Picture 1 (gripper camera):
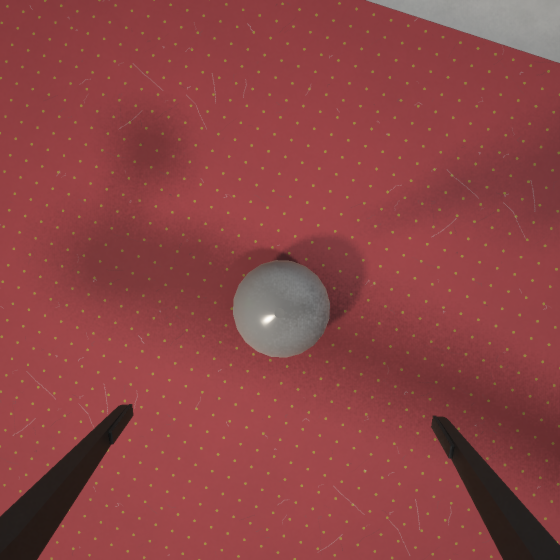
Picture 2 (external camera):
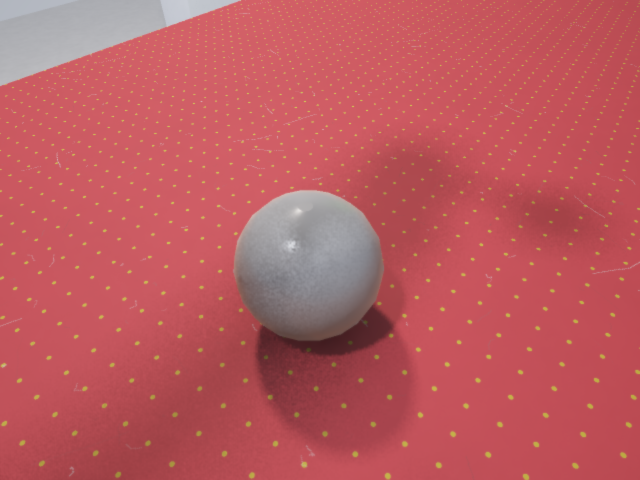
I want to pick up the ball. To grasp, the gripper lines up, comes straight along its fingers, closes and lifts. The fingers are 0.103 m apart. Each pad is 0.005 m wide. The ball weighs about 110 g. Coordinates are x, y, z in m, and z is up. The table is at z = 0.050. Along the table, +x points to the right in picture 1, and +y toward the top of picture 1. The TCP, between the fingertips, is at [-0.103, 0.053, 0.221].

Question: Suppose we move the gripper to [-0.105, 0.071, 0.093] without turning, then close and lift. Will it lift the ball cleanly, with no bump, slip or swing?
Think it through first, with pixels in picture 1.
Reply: Open fingertips: [210, 318] and [357, 323]
Their height above the table: 0.043 m
Way in: clear.
The fingers overlap it by 0.025 m from their tips.
Width at the pads: 0.065 m
Once gripped, the pads press on it about 20° from head-on.
Weight: about 110 g
Center of mass: [281, 308]
The pads can hold that.
Answer: Yes

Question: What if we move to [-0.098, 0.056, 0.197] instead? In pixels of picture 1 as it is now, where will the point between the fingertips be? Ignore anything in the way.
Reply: [294, 385]

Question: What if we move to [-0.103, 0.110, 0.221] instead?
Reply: [280, 250]

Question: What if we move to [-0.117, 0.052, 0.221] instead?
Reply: [238, 417]

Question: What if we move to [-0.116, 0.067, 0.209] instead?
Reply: [247, 365]
